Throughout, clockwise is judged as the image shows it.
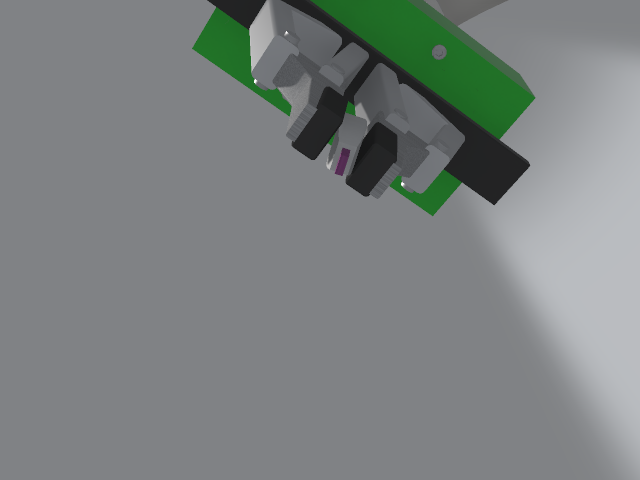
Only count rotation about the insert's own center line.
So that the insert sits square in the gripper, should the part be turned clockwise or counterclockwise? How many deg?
18° clockwise
